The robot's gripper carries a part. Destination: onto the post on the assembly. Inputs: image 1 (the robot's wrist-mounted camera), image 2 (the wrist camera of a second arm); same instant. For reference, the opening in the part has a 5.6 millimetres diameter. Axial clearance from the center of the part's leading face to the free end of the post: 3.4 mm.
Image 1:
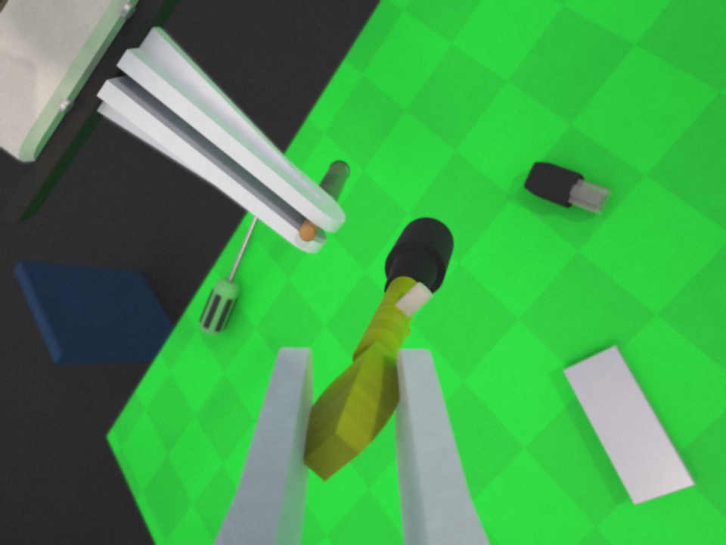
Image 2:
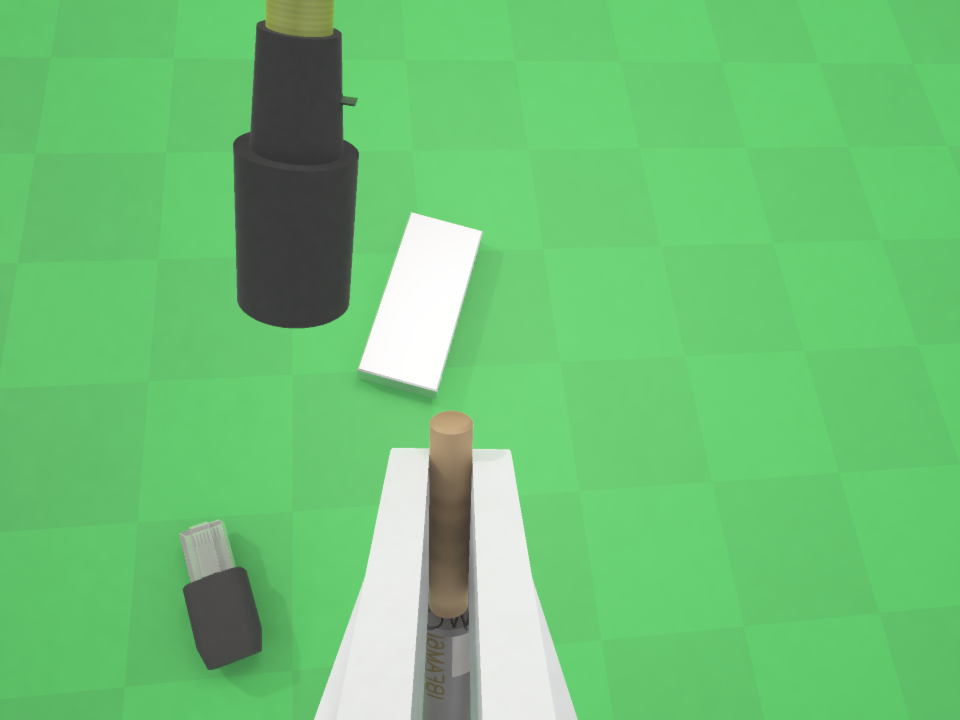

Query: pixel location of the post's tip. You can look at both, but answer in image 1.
x=307, y=234

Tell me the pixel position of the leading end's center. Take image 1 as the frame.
x=426, y=243

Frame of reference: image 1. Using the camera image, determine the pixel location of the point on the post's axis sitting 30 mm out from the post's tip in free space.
x=289, y=268

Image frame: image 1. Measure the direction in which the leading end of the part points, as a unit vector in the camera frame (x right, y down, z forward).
[0.24, -0.34, 0.91]

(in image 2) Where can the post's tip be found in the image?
x=451, y=419

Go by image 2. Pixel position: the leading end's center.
x=294, y=300

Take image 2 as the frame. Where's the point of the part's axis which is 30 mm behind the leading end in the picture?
x=298, y=99

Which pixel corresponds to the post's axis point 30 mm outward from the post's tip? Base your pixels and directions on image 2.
x=455, y=167

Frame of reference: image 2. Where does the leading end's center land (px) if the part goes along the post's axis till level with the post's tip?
x=295, y=321

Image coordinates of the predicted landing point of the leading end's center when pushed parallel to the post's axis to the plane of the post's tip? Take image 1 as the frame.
x=426, y=239

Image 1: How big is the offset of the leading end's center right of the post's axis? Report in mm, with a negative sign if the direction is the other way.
36.9

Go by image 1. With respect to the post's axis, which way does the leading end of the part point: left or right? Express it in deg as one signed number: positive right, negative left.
10
